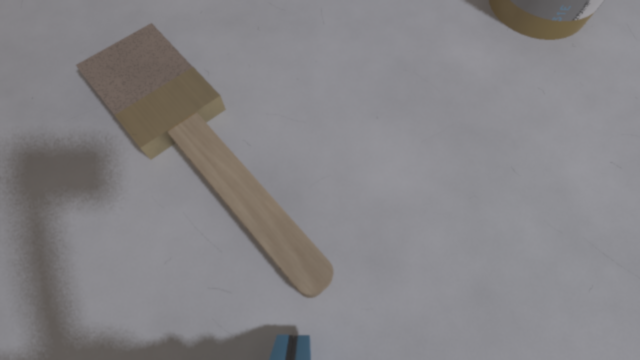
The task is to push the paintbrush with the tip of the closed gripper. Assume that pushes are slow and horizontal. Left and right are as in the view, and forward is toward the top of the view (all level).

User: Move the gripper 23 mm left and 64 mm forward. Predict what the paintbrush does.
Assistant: It slides, and turns counterclockwise by about 10° (seen from above).

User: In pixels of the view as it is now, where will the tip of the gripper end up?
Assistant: (249, 208)

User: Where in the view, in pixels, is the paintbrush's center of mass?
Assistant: (186, 128)
